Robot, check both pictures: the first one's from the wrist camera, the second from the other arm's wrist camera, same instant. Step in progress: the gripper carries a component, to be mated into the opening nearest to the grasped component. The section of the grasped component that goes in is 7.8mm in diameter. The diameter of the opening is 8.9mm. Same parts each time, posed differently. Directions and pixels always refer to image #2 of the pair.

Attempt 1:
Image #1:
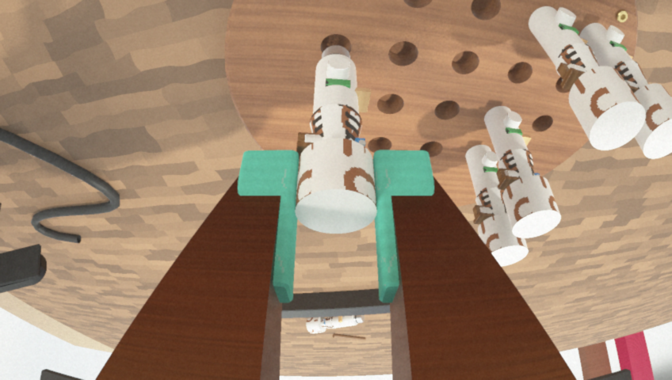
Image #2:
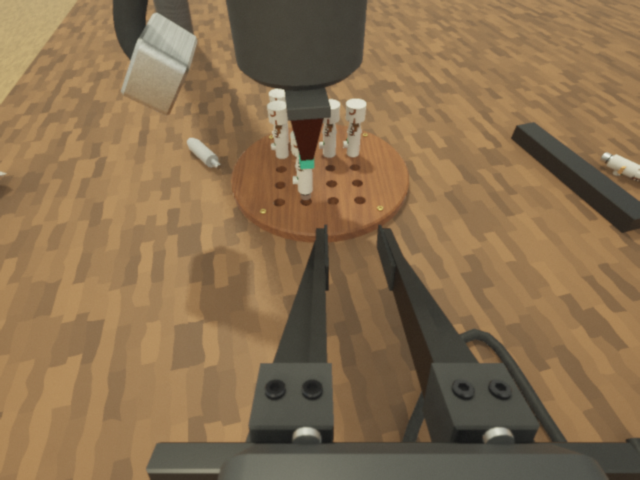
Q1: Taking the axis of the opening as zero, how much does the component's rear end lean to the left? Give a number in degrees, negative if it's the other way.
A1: 0
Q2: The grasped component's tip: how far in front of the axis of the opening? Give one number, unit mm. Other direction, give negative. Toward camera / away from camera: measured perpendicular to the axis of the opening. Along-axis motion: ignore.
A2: 0.0
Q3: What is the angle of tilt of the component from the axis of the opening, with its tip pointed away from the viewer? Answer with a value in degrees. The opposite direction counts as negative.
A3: 0
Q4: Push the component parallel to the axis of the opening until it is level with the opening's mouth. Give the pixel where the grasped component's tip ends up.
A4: (306,201)

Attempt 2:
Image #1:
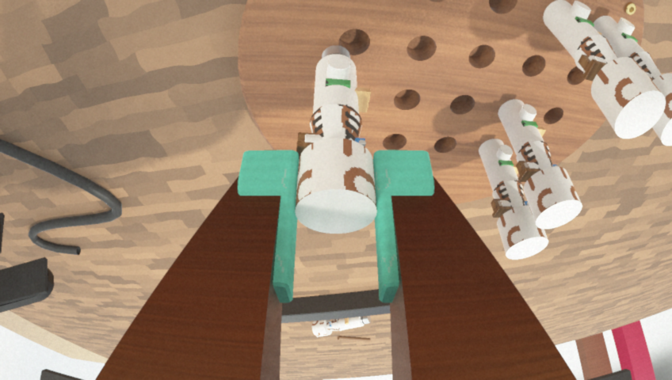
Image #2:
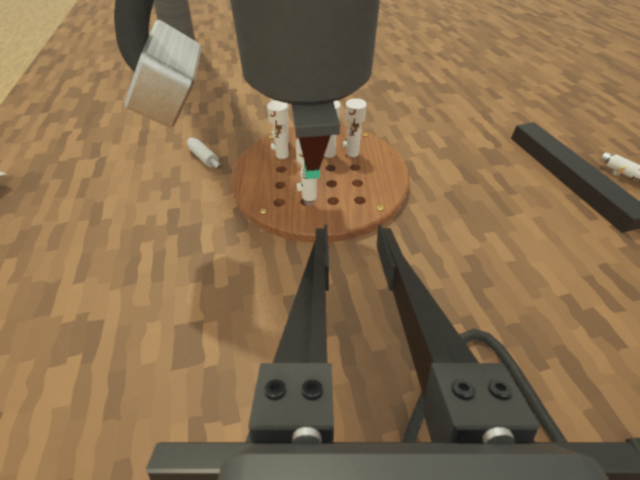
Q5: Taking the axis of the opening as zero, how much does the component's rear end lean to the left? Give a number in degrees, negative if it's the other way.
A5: -1
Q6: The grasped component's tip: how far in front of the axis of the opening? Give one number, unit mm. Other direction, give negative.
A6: 5.2
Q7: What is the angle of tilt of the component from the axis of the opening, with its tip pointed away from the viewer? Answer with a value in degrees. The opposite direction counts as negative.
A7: 3
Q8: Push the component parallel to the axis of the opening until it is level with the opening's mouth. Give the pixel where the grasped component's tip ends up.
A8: (310,206)
